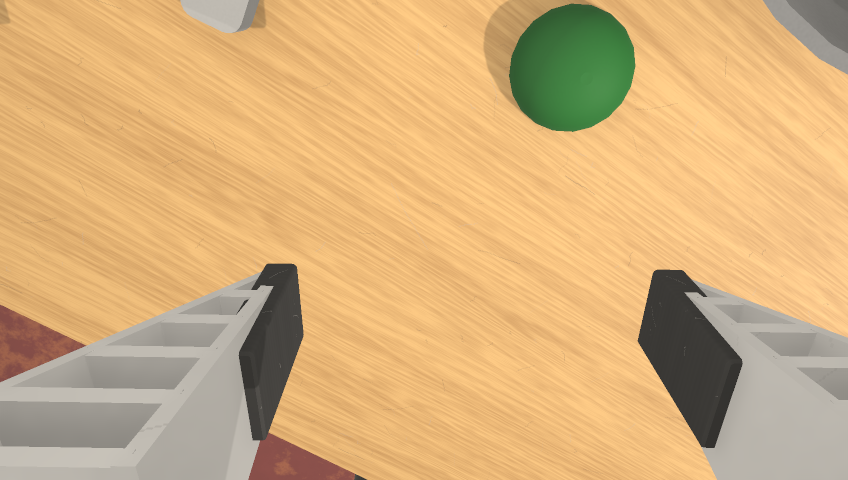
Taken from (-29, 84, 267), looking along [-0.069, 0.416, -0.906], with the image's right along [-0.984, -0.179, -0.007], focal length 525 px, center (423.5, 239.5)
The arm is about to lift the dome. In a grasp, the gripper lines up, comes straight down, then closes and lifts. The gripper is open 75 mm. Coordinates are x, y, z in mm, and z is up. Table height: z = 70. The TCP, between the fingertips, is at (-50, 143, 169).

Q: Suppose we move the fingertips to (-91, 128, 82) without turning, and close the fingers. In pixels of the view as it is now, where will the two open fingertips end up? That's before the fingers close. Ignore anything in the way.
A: (469, 158) and (676, 161)

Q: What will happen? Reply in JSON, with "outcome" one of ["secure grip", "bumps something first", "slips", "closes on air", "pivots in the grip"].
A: {"outcome": "closes on air"}

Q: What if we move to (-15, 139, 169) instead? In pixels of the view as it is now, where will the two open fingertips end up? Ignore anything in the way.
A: (135, 262) and (490, 268)

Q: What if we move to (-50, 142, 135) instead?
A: (328, 233) and (599, 237)

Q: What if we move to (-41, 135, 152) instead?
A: (282, 233) and (593, 238)

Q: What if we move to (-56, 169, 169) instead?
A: (315, 397) and (627, 401)

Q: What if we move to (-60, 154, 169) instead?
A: (342, 349) and (670, 354)

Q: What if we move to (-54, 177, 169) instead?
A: (306, 422) and (610, 427)

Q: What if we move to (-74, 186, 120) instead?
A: (393, 343) and (613, 347)

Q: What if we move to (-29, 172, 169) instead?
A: (203, 391) and (517, 396)
